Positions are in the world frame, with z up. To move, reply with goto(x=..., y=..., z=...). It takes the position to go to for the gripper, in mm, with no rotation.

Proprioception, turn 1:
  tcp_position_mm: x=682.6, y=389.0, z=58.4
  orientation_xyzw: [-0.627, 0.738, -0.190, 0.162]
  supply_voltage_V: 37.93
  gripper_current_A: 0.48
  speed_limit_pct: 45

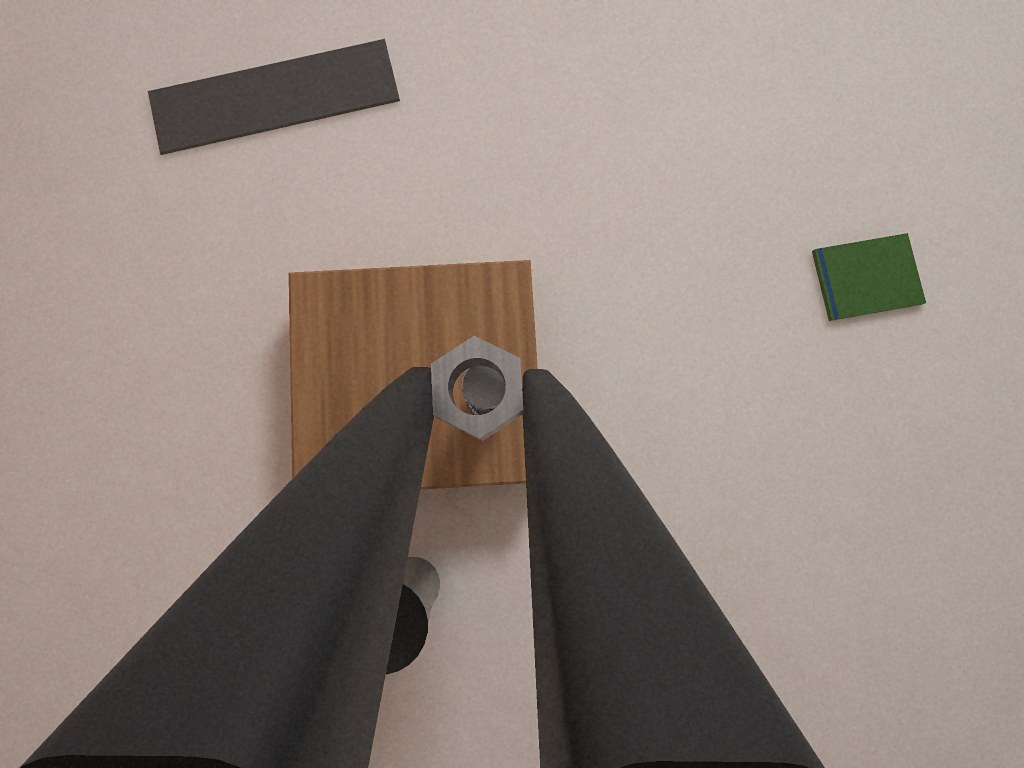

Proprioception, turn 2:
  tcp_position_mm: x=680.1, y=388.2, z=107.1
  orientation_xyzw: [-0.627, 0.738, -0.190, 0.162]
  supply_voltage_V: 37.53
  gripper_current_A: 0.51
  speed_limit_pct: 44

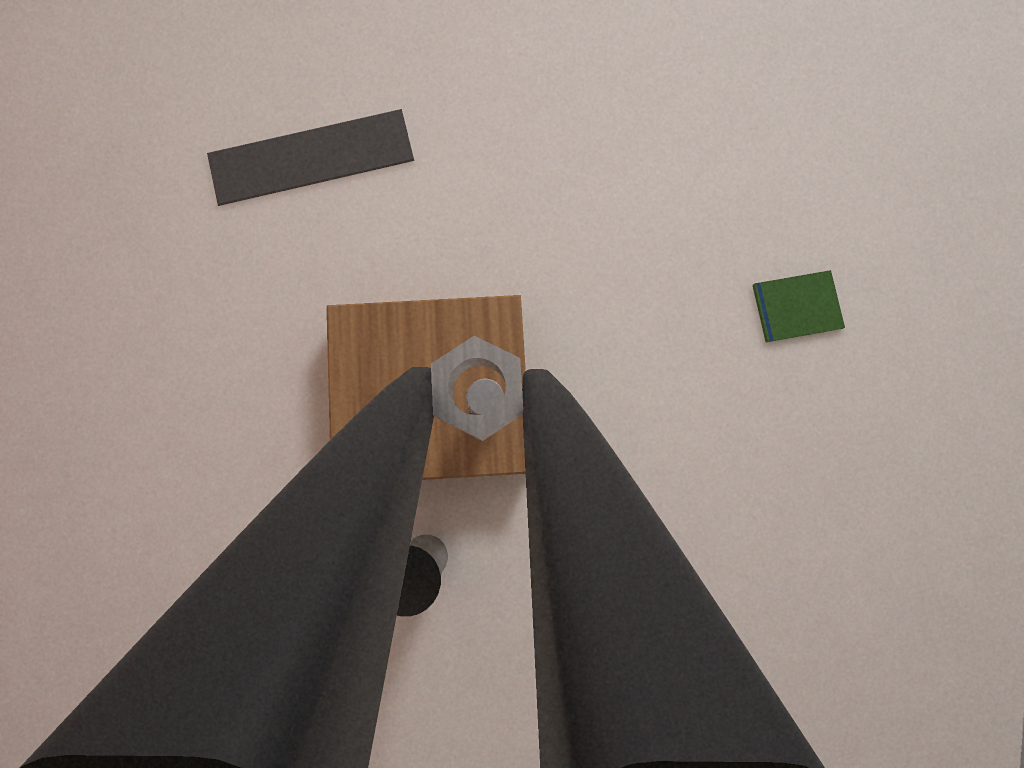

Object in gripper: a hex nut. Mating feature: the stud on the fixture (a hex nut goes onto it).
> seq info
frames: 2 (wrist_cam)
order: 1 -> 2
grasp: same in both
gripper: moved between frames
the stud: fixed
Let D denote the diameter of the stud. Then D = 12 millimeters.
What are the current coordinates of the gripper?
x=680.1, y=388.2, z=107.1
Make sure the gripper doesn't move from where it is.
goto(x=680.1, y=388.2, z=107.1)
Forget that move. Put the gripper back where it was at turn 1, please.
goto(x=682.6, y=389.0, z=58.4)
